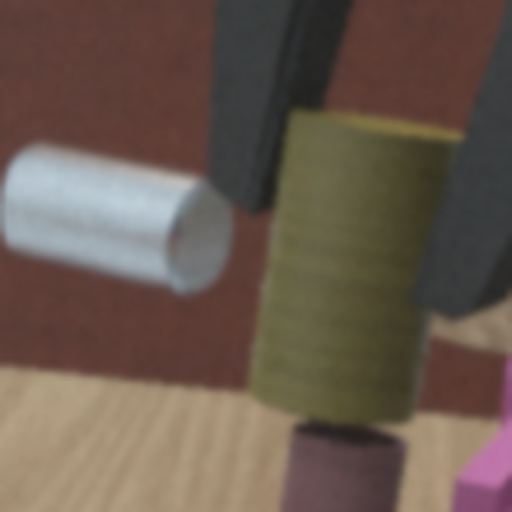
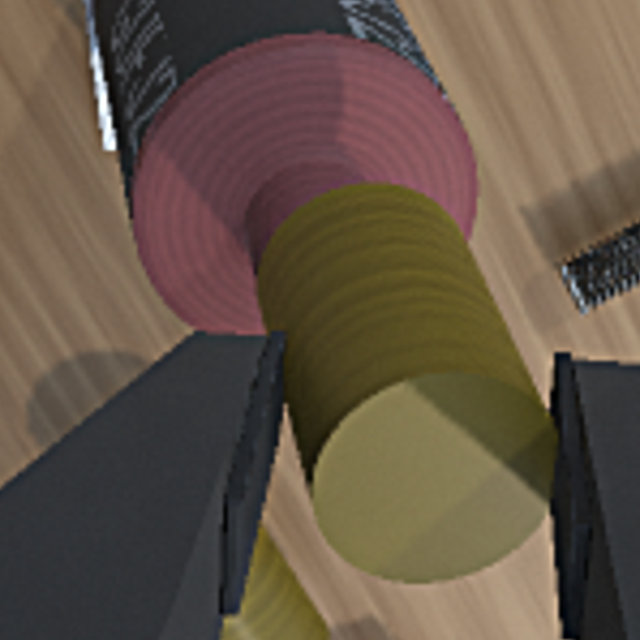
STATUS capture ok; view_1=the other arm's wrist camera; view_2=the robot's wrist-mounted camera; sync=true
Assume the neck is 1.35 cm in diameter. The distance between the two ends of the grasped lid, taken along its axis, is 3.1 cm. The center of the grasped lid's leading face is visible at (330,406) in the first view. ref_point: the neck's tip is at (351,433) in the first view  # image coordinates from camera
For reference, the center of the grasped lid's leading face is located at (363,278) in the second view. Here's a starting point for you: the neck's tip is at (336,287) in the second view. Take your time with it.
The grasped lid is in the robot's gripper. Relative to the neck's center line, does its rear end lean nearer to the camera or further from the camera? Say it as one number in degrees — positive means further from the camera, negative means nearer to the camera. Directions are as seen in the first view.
-0.2
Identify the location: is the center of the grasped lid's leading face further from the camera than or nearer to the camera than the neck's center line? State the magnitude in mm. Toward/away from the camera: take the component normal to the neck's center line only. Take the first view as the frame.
nearer, 1 mm
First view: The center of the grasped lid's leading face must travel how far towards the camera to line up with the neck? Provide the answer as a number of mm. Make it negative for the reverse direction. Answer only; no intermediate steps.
-1
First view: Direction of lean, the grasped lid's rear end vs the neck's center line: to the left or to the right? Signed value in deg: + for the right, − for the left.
0.3
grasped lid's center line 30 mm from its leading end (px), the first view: (377,132)
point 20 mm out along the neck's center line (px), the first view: (380,254)
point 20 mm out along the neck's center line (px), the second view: (380,409)
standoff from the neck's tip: 3 mm
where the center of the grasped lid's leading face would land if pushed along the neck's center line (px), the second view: (357,263)
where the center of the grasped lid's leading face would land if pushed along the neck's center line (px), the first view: (326,431)
